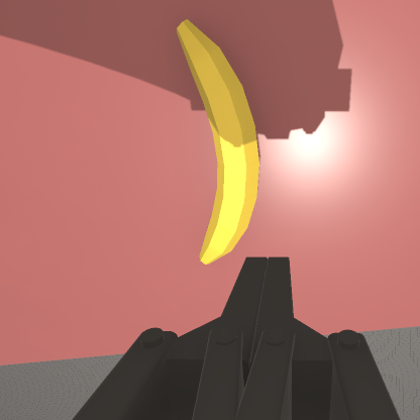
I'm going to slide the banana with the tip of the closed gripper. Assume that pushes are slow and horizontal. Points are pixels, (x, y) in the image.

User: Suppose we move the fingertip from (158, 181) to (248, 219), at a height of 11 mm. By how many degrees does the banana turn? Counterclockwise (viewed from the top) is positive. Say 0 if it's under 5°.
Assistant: 26

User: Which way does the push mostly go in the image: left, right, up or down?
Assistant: right
